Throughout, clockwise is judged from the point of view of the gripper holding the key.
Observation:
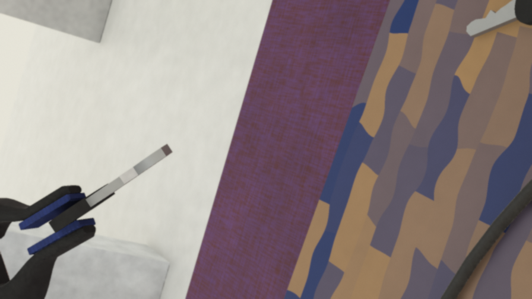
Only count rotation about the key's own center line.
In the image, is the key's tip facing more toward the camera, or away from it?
toward

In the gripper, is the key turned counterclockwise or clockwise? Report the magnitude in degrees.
17.6° clockwise
